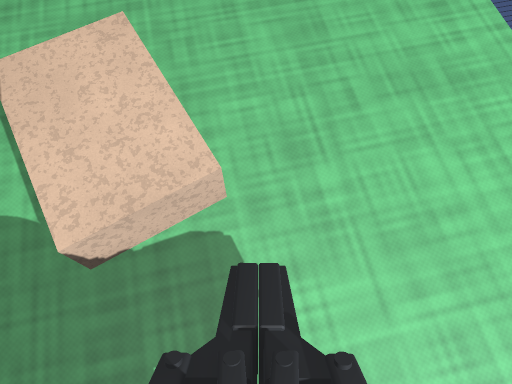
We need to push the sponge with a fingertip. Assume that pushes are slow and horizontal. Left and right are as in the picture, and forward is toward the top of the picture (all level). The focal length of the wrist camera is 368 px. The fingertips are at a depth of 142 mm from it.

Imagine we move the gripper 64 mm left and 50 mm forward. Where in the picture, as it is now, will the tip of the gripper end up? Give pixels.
[112, 173]

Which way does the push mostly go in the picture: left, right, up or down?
left

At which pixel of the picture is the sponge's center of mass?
[107, 131]

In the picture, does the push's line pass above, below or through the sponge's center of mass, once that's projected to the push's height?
Below it

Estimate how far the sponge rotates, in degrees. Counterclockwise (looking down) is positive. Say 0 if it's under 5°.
-13
